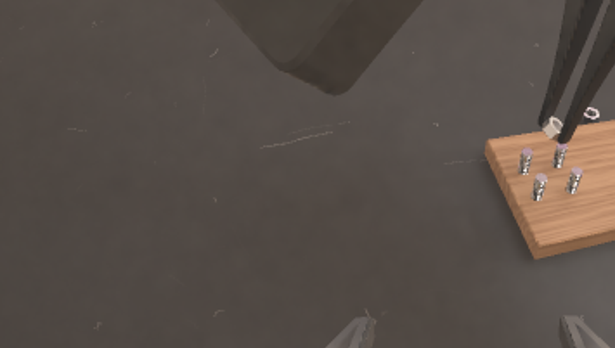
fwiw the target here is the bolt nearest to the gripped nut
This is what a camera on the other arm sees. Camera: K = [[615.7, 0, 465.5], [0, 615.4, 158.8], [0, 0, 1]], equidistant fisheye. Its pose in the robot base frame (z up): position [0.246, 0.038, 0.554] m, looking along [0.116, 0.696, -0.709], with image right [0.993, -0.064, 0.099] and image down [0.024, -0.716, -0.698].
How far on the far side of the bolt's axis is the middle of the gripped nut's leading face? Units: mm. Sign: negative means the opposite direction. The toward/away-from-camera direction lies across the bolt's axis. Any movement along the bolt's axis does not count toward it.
0.5
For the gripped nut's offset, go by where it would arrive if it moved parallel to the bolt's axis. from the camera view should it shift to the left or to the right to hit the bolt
to the right
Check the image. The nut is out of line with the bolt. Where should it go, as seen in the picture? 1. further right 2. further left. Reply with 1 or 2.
1
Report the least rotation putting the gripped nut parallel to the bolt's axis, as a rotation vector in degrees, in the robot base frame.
[-2, -33, 0]
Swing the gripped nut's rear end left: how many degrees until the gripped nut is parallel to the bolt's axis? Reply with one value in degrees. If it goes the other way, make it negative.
31
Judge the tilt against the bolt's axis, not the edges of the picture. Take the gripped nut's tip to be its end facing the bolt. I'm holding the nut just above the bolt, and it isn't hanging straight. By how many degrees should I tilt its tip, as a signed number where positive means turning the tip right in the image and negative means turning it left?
31°
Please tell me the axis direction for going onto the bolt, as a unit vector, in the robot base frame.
[0.00, 0.00, -1.00]
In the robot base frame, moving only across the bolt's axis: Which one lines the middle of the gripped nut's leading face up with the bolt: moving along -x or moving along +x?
+x
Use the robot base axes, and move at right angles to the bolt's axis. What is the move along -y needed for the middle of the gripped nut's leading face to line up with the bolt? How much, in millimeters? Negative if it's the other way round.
1.0
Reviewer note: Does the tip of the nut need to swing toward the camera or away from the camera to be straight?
The tip needs to swing 10° away from the camera.
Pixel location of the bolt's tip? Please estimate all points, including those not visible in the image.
(541, 177)
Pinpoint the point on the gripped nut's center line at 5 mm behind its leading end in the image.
(557, 126)
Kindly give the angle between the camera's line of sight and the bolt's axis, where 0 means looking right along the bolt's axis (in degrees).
45
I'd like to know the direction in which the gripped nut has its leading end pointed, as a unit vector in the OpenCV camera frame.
[-0.62, 0.55, 0.55]
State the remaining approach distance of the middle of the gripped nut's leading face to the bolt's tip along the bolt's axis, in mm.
29.1 mm
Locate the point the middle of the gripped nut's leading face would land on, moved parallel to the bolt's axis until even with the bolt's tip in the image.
(538, 175)
